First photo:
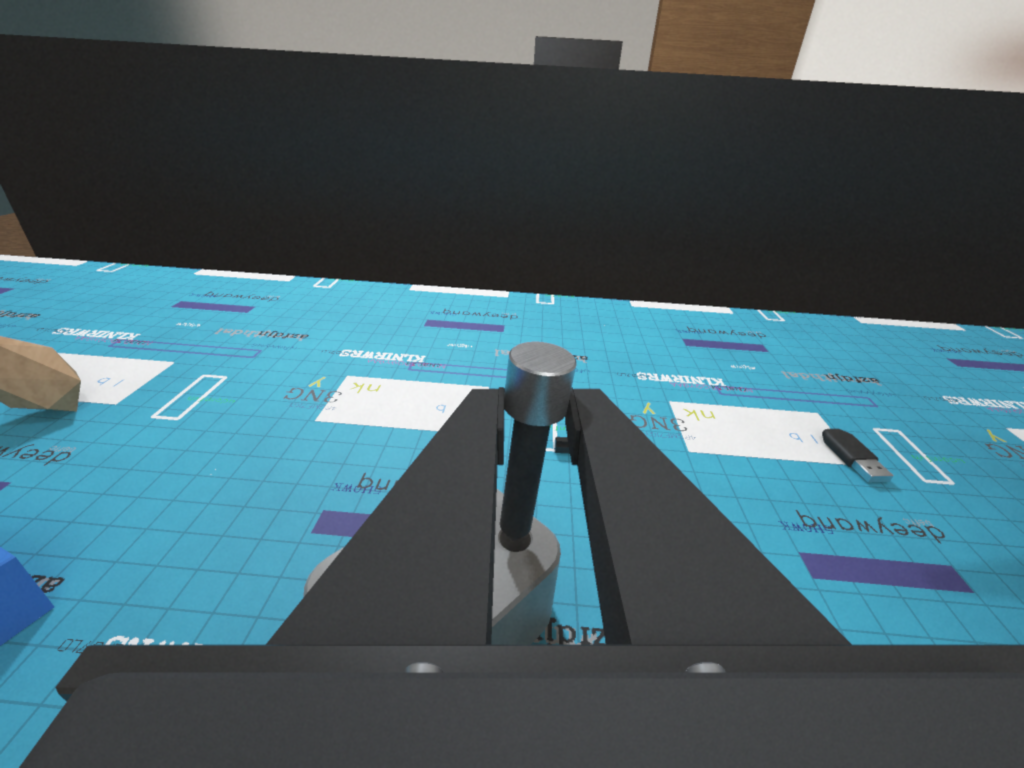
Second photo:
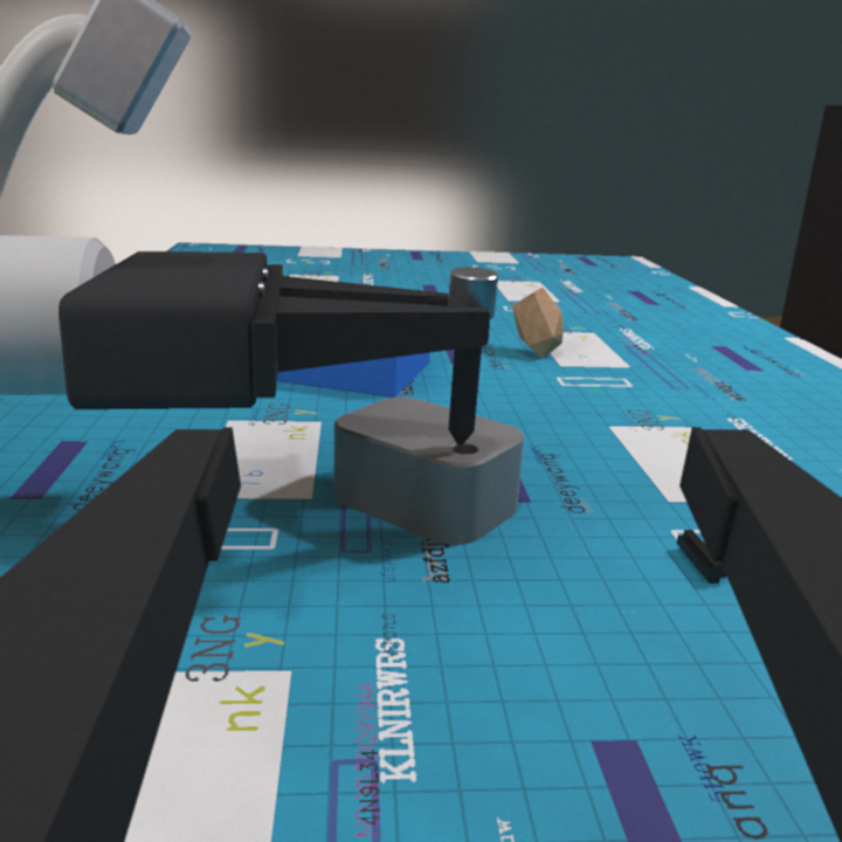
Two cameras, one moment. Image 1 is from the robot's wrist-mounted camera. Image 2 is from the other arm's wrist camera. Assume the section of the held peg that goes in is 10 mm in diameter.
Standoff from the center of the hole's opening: 1.7 mm
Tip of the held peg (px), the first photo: [513, 537]
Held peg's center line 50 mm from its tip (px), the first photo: [534, 410]

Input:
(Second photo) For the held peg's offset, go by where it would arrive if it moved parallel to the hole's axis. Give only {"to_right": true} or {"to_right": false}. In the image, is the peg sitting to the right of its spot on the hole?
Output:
{"to_right": false}

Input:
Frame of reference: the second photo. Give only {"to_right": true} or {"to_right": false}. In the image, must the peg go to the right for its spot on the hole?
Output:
{"to_right": true}
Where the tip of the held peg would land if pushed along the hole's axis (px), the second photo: [459, 448]

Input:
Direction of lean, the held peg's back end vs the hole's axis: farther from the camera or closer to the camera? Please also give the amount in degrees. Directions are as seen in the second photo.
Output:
Closer, 3°

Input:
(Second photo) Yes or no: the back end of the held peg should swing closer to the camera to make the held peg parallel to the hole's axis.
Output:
No
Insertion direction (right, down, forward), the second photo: [-0.04, 0.93, 0.35]
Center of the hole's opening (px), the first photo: [515, 537]
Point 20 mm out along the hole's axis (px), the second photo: [467, 399]
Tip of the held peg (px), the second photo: [460, 443]
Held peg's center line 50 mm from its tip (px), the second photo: [470, 317]

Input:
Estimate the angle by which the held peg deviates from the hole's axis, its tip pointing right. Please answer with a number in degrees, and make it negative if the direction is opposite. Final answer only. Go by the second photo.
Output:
-1

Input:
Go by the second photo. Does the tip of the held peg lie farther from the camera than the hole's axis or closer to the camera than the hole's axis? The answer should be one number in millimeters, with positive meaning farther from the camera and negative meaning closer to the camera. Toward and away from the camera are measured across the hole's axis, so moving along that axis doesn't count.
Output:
0.4
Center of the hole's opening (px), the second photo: [464, 448]
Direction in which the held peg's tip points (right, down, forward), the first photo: [-0.11, 0.85, 0.52]
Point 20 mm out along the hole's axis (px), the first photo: [518, 493]
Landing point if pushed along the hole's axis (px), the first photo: [513, 541]

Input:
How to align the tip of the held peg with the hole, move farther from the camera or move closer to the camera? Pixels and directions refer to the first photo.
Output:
Farther
